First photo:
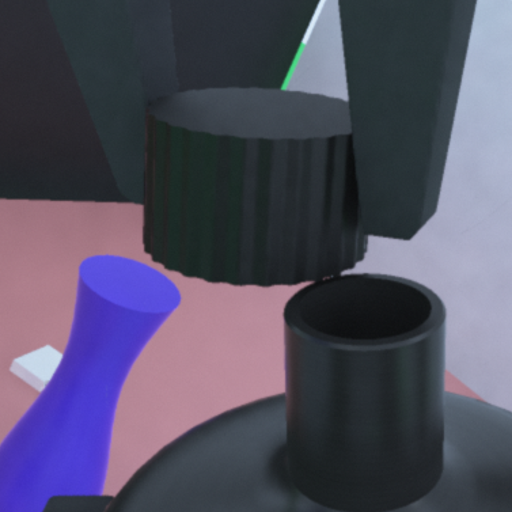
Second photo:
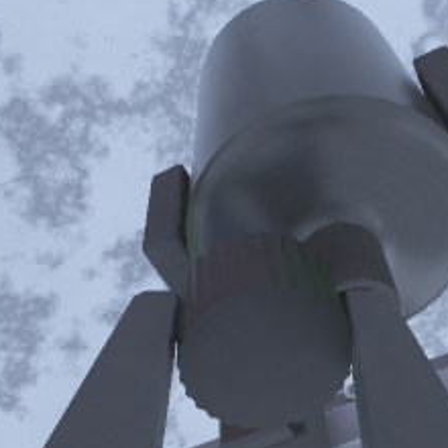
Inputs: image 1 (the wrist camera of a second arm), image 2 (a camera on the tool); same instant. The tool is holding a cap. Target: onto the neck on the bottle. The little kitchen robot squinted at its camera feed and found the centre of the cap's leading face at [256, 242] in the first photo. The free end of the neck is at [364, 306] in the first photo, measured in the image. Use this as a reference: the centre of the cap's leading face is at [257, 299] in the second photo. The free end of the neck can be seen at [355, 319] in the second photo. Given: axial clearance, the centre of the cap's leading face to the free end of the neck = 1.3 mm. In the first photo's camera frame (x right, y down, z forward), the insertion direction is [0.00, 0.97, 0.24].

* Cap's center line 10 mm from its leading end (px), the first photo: [262, 133]
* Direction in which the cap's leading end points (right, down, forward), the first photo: [-0.07, 0.98, 0.20]
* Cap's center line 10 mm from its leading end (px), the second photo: [264, 349]
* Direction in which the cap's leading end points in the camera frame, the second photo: [-0.10, -0.42, 0.90]
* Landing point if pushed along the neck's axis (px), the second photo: [256, 293]
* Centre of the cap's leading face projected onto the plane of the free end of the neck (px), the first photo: [257, 255]
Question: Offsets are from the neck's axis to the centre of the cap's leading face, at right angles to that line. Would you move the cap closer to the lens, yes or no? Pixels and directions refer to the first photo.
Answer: Yes
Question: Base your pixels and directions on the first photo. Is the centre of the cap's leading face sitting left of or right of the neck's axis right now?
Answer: Left
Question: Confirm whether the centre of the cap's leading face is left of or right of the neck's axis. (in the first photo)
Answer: Left
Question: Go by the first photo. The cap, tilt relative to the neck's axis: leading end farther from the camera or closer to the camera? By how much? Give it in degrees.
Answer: 2° closer
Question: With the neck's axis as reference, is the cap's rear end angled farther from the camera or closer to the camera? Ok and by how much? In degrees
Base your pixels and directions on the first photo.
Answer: 2° farther
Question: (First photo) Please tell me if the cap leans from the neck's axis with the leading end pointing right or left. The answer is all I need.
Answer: Left
